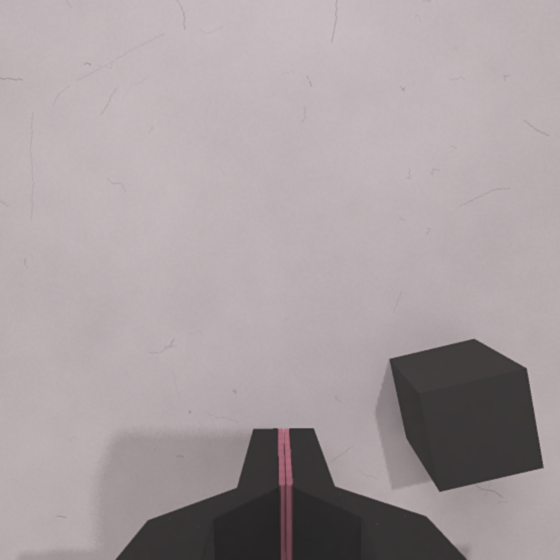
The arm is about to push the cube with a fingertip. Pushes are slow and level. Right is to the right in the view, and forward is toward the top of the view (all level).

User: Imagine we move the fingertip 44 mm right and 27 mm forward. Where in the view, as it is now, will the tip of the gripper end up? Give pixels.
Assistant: (457, 367)

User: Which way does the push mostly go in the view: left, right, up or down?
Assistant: right

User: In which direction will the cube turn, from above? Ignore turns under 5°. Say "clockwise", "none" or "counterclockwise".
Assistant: clockwise
